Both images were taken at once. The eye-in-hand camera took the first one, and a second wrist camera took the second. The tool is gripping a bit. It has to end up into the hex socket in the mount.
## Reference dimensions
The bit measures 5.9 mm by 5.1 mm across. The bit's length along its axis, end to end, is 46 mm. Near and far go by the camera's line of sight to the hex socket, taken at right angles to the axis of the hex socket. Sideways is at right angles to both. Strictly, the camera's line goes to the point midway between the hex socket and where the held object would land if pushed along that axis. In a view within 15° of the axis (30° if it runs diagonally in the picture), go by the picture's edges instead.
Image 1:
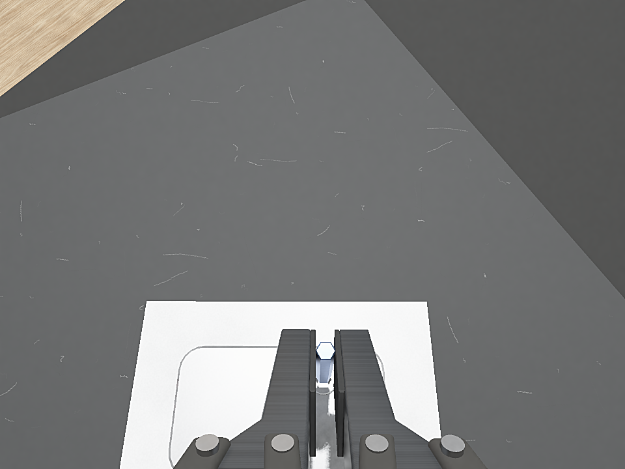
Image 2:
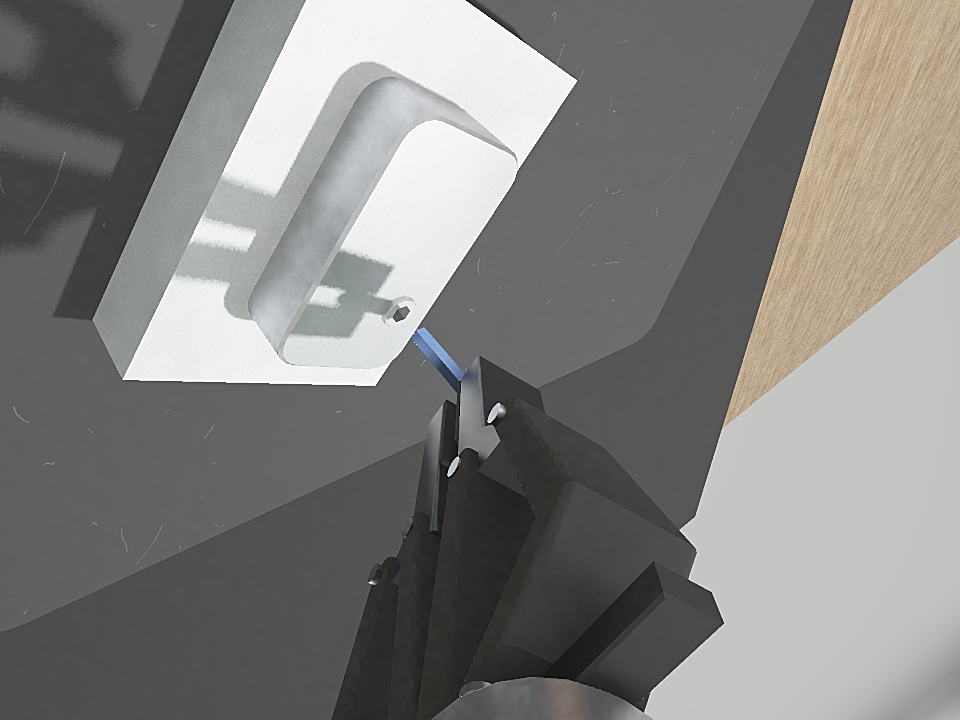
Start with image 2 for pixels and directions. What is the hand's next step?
It's lined up and straight, so guide it straight in.
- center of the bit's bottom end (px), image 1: [323, 375]
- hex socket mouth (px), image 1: [323, 379]
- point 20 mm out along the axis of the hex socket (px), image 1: [324, 371]
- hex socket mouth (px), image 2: [401, 314]
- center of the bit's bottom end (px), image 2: [418, 334]
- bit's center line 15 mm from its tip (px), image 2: [447, 367]
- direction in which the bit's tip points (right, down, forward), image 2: [-0.58, -0.65, 0.48]
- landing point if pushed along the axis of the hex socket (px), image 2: [401, 313]
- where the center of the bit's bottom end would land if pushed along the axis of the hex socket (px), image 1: [322, 379]
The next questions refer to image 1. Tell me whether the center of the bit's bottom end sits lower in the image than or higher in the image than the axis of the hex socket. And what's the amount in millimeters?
0.0 mm
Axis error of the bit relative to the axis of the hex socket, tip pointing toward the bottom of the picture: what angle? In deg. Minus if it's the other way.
0
